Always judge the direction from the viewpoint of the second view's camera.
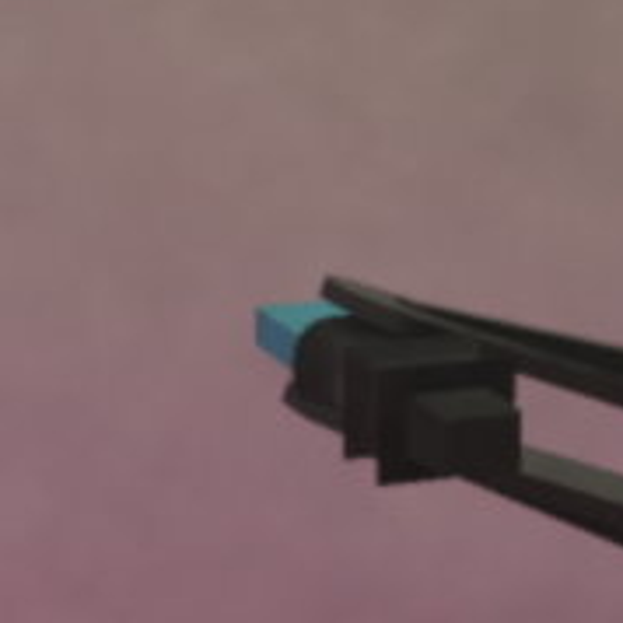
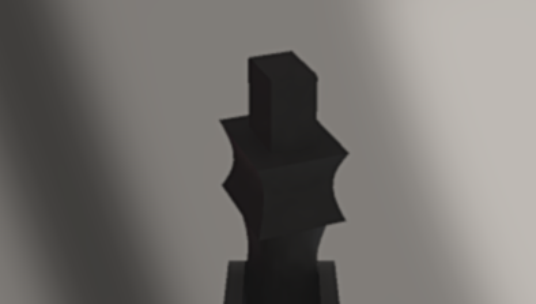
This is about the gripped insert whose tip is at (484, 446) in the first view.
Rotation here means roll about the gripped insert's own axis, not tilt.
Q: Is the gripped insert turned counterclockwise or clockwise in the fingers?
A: Counterclockwise
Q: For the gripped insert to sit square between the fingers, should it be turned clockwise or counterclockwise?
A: Clockwise
